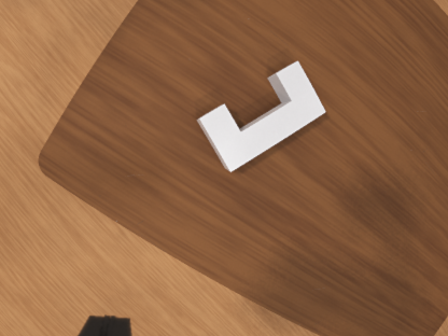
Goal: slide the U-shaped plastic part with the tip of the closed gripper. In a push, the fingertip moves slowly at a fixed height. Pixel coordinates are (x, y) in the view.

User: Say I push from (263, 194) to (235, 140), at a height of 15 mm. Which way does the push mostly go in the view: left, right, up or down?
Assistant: up

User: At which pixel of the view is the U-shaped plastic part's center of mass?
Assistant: (264, 119)

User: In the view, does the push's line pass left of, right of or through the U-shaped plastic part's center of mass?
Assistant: Left of it

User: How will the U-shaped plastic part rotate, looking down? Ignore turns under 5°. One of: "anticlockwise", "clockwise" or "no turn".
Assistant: clockwise
